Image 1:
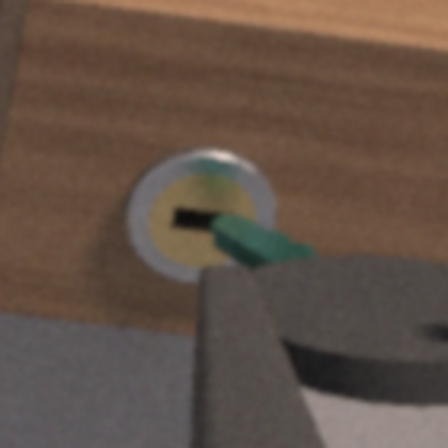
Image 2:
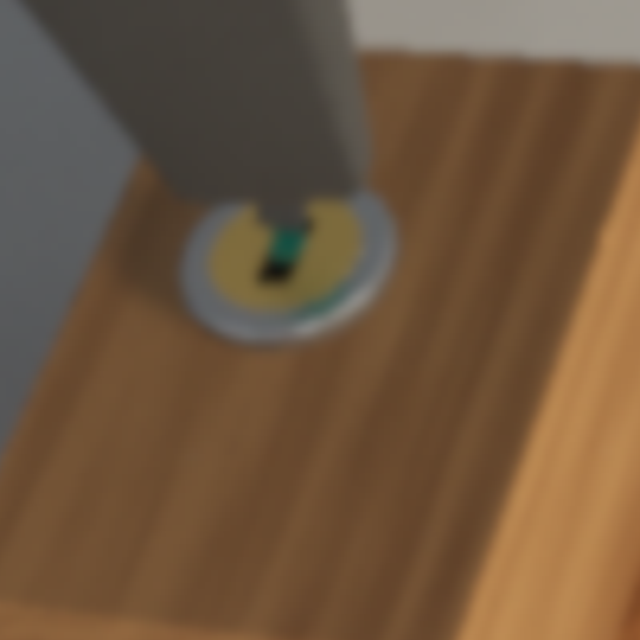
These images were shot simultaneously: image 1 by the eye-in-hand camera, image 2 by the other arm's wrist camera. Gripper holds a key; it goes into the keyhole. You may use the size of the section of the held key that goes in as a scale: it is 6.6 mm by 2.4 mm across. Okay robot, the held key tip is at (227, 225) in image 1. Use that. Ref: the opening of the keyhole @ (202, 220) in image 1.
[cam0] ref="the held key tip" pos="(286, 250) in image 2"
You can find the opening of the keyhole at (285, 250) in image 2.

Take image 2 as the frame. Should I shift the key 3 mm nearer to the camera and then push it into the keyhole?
Not yet. That move goes the wrong way. Swing the key's back end 12.0° to the left and 20.0° further from the camera, pivoting on its tip. Turn it 8.2° clockwise, as seen from its back end. Move the key 3 mm further from the camera. Then guide it straight in.
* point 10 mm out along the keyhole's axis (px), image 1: (220, 276)
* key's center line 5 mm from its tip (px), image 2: (289, 220)
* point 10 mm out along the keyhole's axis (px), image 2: (253, 164)
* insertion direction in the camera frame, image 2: [0.27, 0.60, 0.76]
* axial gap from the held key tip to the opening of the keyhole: 3 mm
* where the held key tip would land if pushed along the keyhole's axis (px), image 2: (294, 272)
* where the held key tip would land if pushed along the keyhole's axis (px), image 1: (222, 211)
